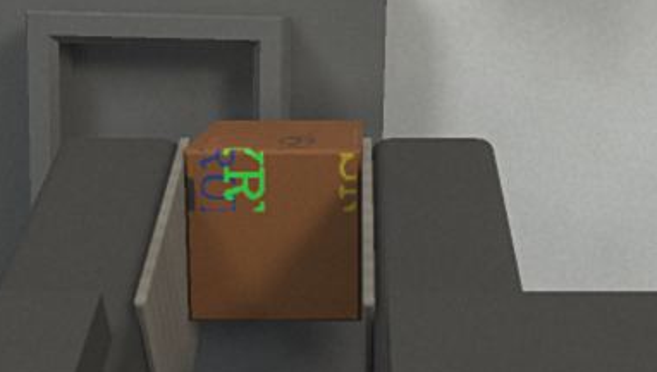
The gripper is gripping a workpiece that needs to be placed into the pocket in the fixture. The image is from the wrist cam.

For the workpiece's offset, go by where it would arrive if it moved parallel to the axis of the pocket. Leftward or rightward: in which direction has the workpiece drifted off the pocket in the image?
Rightward

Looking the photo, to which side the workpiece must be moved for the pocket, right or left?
Left

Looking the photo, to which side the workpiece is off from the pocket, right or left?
Right

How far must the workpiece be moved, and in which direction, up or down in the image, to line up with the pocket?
6.2 mm up

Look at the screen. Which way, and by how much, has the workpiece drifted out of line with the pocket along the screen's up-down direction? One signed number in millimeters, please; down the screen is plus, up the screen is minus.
+6.2 mm
